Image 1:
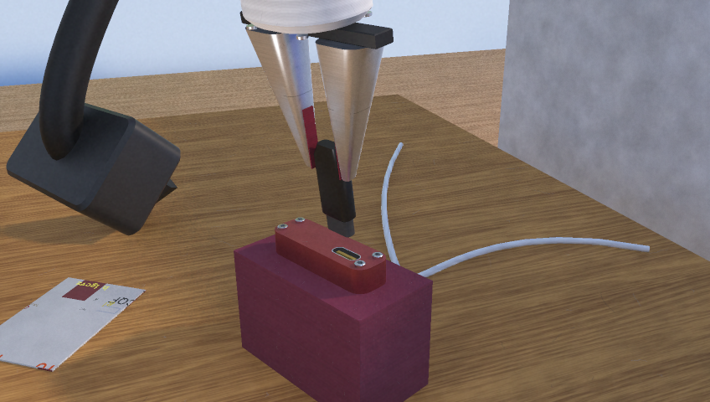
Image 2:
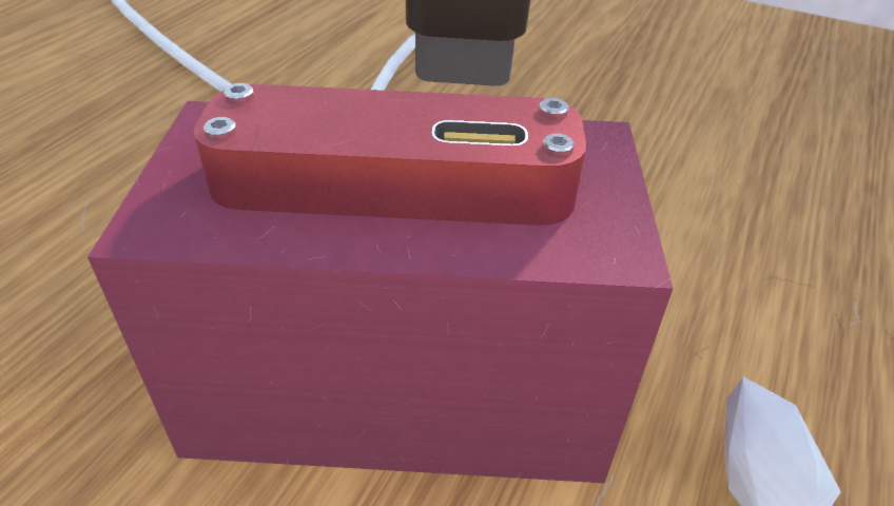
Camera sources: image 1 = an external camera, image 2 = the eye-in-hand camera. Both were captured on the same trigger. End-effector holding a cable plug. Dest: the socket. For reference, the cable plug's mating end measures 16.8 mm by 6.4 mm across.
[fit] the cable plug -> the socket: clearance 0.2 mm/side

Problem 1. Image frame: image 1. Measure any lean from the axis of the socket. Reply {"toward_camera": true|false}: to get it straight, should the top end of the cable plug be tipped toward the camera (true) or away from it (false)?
{"toward_camera": false}
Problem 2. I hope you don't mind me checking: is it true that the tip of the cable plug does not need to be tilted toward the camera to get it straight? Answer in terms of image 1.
No
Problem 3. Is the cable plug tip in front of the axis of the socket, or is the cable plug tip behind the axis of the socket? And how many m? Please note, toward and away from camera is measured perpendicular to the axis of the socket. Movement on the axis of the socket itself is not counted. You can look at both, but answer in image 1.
behind, 0.0029 m
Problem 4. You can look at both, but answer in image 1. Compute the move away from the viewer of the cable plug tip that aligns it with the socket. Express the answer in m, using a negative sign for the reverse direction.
-0.0029
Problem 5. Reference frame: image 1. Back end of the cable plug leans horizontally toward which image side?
Left
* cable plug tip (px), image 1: [341, 230]
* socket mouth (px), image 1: [346, 253]
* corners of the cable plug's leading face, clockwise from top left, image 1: [326, 228], [334, 223], [356, 233], [348, 238]
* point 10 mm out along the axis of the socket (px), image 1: [346, 236]
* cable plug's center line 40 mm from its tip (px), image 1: [332, 162]
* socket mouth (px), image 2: [479, 132]
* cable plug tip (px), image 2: [462, 73]
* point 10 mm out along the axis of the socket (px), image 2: [483, 85]
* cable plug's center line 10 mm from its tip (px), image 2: [466, 24]
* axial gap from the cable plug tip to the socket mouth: 0.0121 m
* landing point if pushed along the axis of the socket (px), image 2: [460, 131]
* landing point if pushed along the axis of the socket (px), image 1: [341, 251]
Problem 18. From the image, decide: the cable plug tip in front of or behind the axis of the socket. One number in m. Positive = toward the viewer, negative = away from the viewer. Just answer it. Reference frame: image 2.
-0.0002
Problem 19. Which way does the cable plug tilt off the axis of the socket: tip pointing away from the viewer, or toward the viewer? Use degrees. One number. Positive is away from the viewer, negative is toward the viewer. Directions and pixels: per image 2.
9
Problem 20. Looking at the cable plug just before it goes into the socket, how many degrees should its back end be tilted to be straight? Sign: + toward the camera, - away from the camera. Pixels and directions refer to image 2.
-9°
